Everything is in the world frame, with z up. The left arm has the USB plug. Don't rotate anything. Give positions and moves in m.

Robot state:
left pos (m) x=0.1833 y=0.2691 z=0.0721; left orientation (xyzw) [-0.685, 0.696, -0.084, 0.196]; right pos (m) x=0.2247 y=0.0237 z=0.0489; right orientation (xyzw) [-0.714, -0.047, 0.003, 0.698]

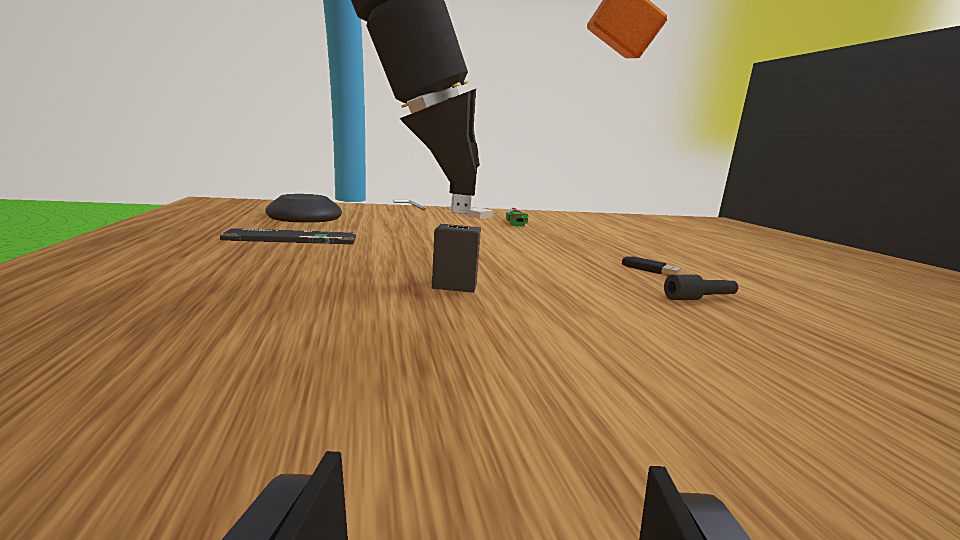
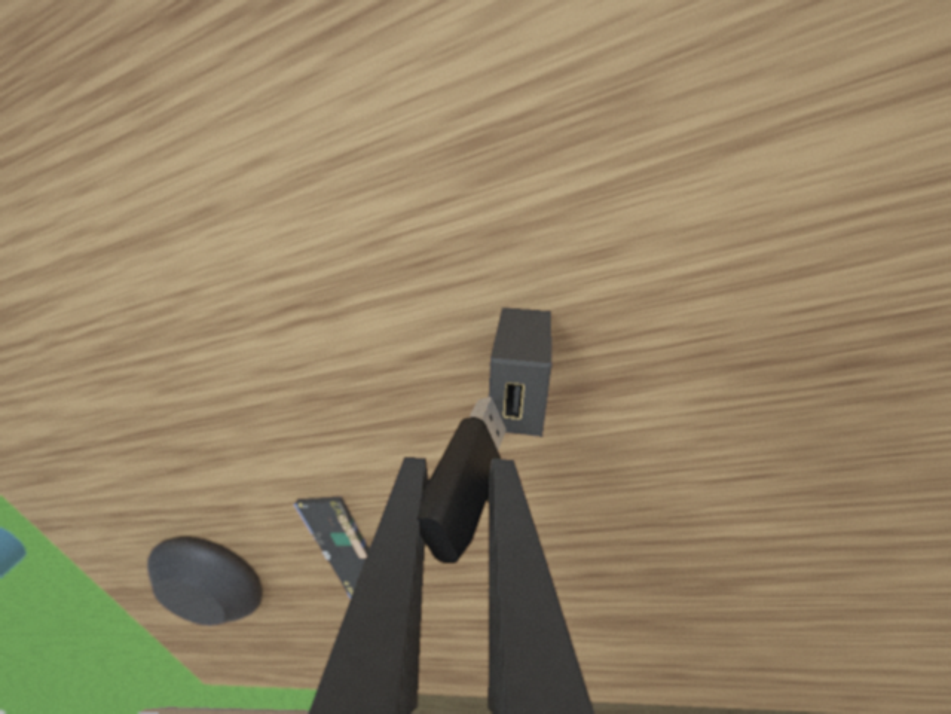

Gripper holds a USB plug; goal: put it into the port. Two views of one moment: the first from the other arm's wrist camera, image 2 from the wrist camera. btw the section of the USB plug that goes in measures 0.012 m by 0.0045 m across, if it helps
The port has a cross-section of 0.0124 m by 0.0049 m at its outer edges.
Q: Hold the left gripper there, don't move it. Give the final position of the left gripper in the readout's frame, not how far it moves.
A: x=0.1833 y=0.2691 z=0.0721
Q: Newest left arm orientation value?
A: [-0.685, 0.696, -0.084, 0.196]
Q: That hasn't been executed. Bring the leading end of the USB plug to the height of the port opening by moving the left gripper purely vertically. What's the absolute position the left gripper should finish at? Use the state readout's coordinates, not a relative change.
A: x=0.1833 y=0.2691 z=0.0641
